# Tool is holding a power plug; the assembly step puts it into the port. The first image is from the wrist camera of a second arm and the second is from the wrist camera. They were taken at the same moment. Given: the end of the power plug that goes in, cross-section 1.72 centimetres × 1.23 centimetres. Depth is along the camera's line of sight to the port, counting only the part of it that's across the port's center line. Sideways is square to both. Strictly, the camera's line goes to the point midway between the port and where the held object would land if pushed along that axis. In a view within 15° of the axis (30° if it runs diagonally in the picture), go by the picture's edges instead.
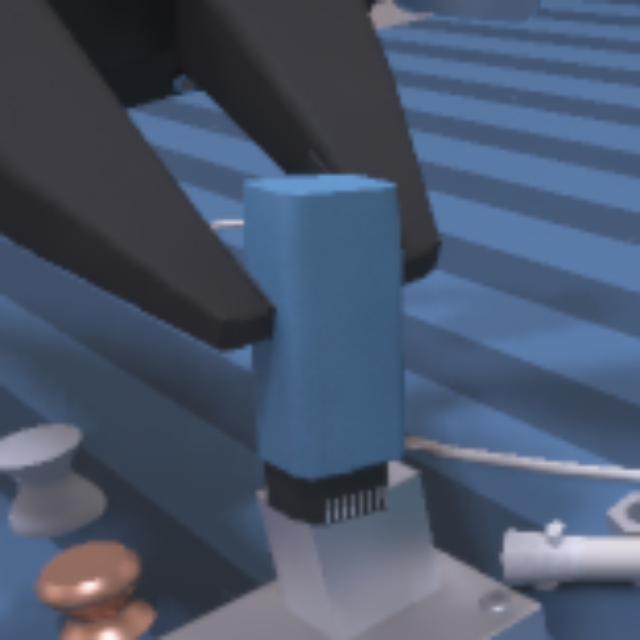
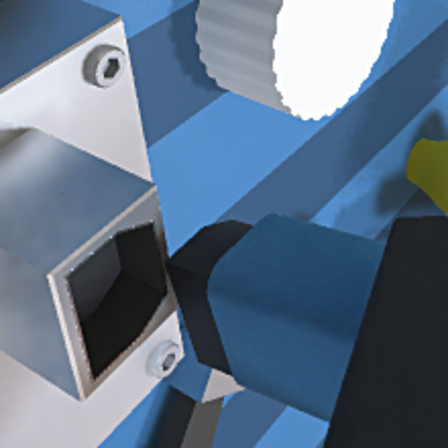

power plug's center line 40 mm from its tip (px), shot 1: (323, 248)
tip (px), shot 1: (335, 506)
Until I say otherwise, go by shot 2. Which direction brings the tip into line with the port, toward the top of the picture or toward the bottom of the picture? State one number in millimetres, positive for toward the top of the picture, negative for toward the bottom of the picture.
-6.3
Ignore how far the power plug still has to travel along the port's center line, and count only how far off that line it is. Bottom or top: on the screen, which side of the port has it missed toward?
top
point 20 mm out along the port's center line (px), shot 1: (311, 371)
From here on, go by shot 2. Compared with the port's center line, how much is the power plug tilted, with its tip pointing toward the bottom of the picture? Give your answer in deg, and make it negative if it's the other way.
5.6
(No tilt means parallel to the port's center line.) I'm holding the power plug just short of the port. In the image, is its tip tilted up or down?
Down
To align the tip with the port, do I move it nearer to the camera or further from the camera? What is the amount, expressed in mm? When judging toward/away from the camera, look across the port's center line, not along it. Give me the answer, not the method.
nearer, 12.9 mm
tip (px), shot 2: (211, 281)
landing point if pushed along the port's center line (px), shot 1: (339, 522)
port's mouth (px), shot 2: (121, 293)
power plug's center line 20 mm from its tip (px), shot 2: (325, 320)
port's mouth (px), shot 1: (337, 481)
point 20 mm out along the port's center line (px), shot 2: (244, 361)
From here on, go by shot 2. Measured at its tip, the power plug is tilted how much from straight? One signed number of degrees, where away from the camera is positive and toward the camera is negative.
+9.5°
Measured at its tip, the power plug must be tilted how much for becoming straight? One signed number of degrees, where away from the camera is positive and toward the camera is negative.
-9.5°
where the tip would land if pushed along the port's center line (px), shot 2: (195, 273)
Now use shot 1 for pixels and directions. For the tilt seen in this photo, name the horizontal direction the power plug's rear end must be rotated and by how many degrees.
Left, 9.7°
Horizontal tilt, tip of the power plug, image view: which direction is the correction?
Right
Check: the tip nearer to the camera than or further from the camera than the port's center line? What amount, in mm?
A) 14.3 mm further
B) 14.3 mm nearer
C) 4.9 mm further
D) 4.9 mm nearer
B
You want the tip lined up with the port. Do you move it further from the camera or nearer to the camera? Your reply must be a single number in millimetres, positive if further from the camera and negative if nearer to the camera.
14.3
